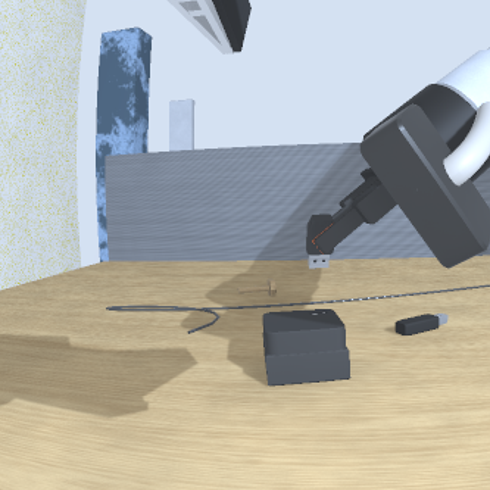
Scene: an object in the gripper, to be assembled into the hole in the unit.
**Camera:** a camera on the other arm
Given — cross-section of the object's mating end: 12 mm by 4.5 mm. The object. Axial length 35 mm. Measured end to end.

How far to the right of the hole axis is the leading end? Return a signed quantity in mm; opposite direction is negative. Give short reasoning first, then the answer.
Leading end at (318, 265), hole at (318, 312)
Gap along the axis ≈ 31.6 mm
Pushed straight in, it lands at (320, 316)
Its miss has a component of 2.3 px right
Scale that way ≈ 1.59 px/mm
Offset = 2.3 / 1.59 = 1.4 mm
So: +1.4

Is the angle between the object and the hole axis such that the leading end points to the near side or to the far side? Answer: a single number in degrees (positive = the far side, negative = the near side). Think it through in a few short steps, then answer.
If it were straight, the object would be seen about 81° from end-on
It's seen about 50° from end-on
Its back end leans 81 - 50 = 31° to the near side, so its leading end points to the far side
So: +31
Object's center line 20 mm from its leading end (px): (320, 239)
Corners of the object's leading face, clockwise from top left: (308, 264), (327, 263), (328, 267), (309, 268)
